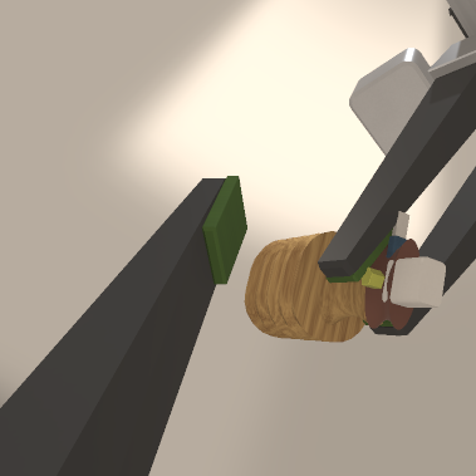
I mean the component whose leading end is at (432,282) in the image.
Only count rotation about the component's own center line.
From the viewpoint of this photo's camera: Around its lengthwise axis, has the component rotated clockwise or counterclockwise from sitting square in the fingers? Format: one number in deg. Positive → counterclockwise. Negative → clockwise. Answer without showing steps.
31

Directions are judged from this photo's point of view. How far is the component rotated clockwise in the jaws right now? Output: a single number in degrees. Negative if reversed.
-31

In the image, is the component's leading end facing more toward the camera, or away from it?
Toward
